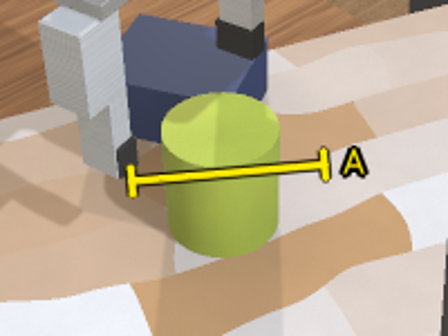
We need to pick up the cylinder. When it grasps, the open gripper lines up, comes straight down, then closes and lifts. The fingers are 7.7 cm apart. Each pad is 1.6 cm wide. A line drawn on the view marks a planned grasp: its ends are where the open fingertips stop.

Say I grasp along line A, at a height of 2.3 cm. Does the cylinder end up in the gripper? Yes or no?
Yes
